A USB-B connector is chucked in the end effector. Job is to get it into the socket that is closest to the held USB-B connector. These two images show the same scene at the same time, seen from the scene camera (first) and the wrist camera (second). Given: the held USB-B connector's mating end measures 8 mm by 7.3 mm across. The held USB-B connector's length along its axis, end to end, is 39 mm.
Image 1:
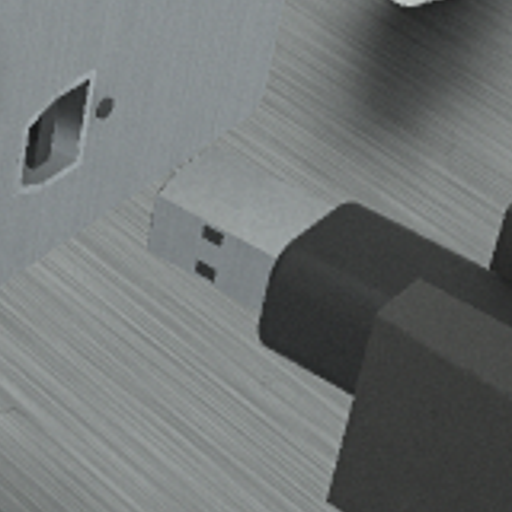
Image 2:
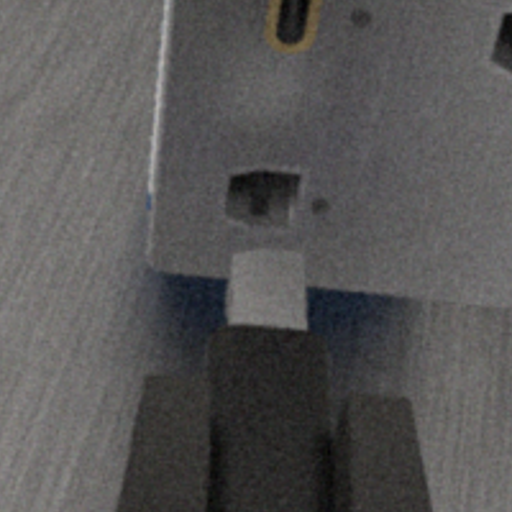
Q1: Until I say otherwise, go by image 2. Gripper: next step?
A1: It's lined up and straight, so slide it straight in.
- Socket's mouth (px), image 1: (53, 138)
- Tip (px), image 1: (176, 202)
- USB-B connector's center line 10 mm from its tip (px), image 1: (282, 258)
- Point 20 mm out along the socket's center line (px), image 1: (256, 247)
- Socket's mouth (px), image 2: (261, 198)
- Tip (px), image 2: (264, 274)
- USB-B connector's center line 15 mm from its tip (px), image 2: (264, 380)
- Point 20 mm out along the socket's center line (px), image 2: (261, 326)
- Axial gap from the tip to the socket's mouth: 12.2 mm
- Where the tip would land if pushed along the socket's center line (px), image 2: (263, 199)
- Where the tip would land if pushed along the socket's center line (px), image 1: (55, 137)
